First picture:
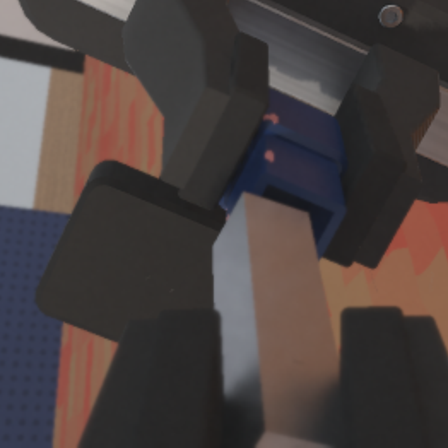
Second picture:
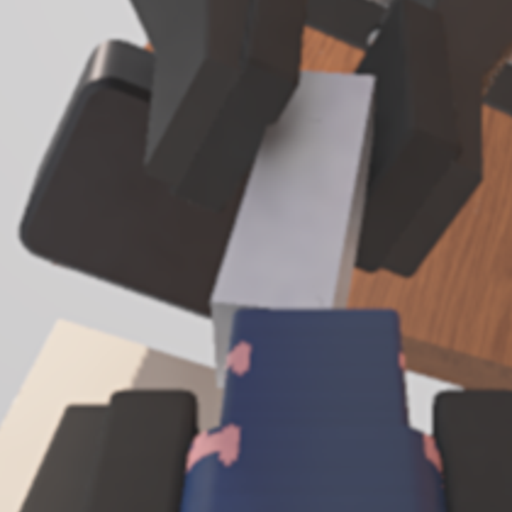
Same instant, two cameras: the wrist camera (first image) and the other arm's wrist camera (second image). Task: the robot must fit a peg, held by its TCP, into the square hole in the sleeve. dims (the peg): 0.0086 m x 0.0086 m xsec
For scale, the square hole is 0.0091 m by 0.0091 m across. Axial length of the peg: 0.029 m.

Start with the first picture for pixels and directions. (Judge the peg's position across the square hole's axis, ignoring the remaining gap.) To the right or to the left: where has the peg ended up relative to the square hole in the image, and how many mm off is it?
To the left, 3.0 mm

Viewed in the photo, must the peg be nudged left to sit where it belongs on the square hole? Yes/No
No

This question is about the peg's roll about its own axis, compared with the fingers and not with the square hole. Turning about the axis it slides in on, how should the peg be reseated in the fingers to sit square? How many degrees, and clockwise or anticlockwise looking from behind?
27 degrees anticlockwise

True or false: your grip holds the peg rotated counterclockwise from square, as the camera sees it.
False

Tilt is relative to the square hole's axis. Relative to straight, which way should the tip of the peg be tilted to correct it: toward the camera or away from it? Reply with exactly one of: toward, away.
away

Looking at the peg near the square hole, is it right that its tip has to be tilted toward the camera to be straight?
No

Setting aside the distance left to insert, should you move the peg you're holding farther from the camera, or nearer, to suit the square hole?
Farther

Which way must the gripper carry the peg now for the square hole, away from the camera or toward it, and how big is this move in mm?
Away from the camera, 1.3 mm.

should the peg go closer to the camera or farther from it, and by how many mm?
farther from the camera, 1.3 mm

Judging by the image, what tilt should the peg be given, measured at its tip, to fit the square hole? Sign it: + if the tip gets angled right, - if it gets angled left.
5°

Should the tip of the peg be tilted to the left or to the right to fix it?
The tip should be tilted to the right.

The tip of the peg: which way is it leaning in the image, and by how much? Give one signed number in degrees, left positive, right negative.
5°
